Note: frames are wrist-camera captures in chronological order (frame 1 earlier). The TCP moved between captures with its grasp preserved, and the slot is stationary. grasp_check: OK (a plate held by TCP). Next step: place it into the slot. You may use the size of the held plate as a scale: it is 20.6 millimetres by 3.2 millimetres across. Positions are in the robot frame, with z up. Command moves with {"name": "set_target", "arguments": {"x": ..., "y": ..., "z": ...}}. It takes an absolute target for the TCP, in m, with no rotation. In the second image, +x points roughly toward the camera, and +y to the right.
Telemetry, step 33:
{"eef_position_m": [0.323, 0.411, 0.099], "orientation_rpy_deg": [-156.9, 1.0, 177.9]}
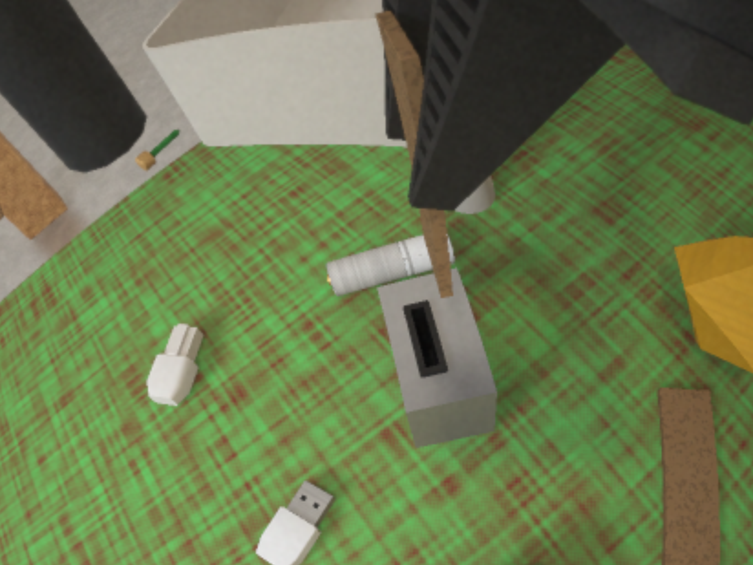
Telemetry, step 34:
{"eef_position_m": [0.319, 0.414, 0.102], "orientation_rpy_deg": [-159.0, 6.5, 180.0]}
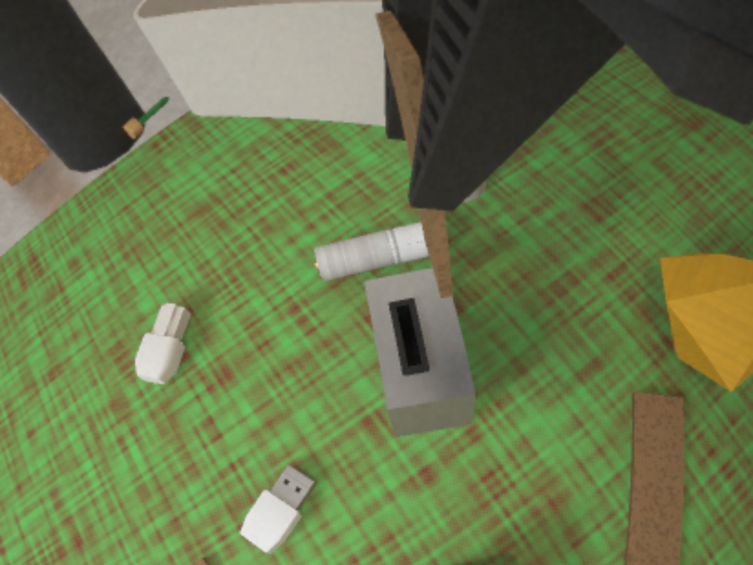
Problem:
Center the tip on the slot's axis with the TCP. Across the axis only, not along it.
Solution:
{"name": "set_target", "arguments": {"x": 0.319, "y": 0.403, "z": 0.102}}
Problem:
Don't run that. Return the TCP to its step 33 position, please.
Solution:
{"name": "set_target", "arguments": {"x": 0.323, "y": 0.411, "z": 0.099}}
